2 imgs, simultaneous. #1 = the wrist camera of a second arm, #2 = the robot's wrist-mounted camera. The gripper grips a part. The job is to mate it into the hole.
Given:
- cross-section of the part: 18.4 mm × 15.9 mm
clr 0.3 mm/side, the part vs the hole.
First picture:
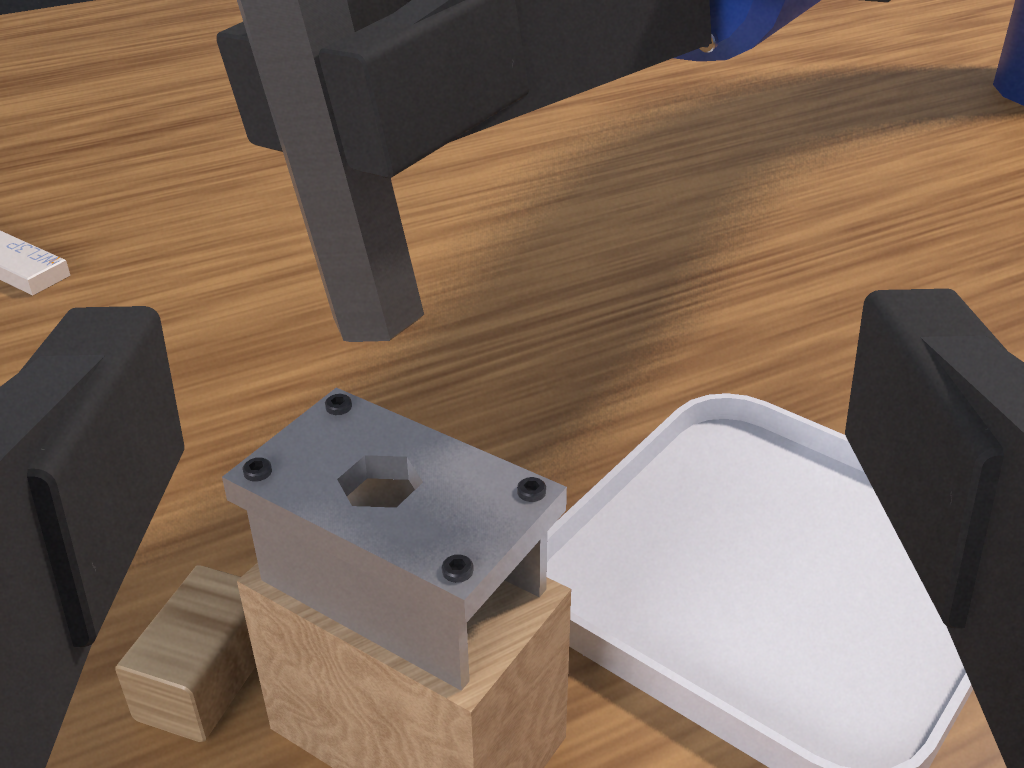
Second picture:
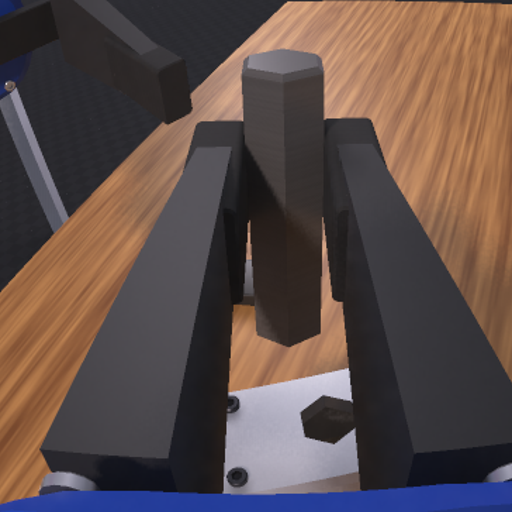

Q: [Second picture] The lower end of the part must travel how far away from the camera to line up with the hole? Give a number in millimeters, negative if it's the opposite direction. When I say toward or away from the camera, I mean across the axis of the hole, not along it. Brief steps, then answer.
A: The second picture: tip at (288, 325), hole at (328, 419)
The first picture: tip at (379, 321), hole at (380, 480)
Let g be the gap along the axis, d the offset away from the second picture's camera, and s the offset to the right in the second picture
s ≈ -5.7 mm
In the second picture it looks 25.5 mm out along the axis: 0.54 g + 0.84 d + 0.02 s = 25.5
In the first picture it looks 30.1 mm out along the axis: 0.74 g - 0.49 d + 0.46 s = 30.1
Solving: g = 45.2 mm, d = 1.4 mm
Final answer: -1.4
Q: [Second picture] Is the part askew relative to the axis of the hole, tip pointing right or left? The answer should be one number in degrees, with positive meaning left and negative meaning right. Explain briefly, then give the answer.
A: Tip at (288, 325)
50 mm back along its center line: (284, 150)
If it were straight, that would be at (252, 162)
The difference has a component of 34.0 px right
At about 4.81 px/mm, that's 34.0 / 4.81 = 7.1 mm
Its rear end leans asin(7.1 / 50) = 8° that way, so its tip points left
Final answer: 8
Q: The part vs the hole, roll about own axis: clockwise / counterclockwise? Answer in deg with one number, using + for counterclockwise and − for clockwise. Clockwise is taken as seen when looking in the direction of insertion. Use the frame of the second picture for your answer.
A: -7
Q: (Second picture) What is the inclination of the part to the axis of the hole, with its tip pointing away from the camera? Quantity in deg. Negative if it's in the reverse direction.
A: -4
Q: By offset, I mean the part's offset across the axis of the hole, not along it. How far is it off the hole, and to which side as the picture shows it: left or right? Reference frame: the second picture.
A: 5.7 mm to the left
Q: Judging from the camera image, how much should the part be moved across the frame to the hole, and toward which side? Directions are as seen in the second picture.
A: 5.7 mm toward the right
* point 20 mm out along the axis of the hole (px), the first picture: (372, 409)
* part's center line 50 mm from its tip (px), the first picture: (310, 68)
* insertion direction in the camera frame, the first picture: [0.01, 0.79, 0.61]
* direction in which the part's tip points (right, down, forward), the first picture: [0.16, 0.80, 0.58]
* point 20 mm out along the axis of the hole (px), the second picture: (321, 381)
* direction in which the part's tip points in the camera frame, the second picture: [0.02, 0.88, 0.48]
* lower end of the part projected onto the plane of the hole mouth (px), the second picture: (309, 419)
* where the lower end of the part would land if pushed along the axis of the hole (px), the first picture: (396, 494)
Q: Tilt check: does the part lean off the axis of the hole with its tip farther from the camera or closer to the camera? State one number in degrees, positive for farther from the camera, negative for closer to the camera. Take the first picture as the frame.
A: -3
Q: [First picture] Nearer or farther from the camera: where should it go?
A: farther
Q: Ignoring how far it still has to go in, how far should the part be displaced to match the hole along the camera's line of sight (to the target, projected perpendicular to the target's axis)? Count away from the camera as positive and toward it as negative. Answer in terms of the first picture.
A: +4.9 mm
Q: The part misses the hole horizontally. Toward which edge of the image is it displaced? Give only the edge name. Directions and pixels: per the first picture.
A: right
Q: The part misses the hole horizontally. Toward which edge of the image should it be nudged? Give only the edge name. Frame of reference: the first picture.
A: left
